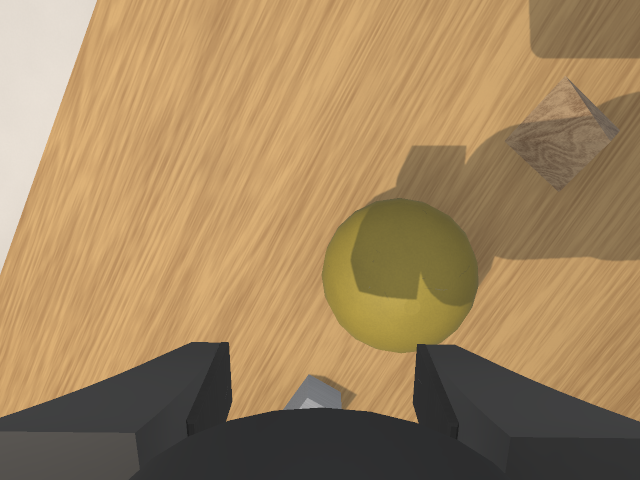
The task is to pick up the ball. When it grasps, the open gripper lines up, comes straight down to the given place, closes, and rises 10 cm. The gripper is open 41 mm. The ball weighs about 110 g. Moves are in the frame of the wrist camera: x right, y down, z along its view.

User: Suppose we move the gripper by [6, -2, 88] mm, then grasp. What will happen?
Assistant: A finger hits the ball on the way in.
